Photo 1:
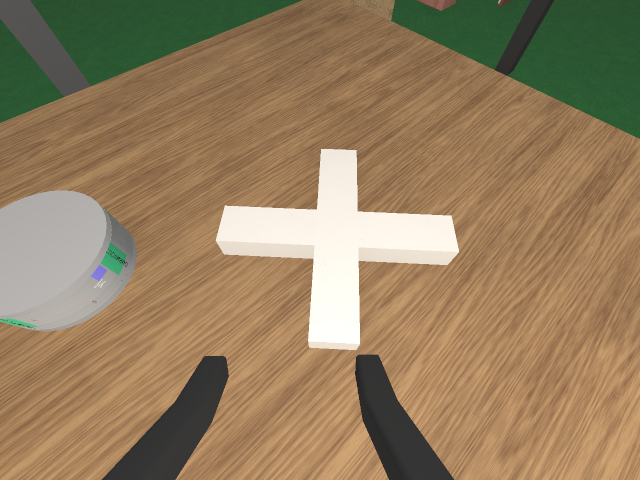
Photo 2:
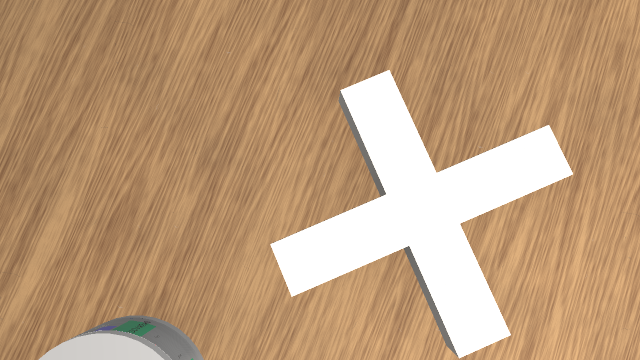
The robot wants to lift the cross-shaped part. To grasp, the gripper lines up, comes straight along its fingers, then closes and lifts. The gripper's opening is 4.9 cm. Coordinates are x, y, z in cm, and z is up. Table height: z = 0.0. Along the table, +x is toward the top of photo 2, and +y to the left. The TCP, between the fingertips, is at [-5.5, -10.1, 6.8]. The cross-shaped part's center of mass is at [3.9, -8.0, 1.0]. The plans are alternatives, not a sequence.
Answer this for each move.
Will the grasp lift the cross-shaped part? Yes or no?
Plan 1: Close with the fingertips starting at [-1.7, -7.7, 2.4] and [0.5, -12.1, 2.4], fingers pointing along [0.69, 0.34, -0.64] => No
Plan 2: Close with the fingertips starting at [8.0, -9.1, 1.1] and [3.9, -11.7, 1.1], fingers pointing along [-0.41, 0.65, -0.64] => No
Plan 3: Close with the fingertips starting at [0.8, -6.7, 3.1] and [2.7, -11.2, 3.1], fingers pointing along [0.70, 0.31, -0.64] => No
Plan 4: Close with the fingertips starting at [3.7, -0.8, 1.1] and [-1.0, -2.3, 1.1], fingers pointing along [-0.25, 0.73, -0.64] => Yes
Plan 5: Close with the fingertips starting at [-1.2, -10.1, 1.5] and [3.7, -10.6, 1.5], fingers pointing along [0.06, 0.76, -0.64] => No
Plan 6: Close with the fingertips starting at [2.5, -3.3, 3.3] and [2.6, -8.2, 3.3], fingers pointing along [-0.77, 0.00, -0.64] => No
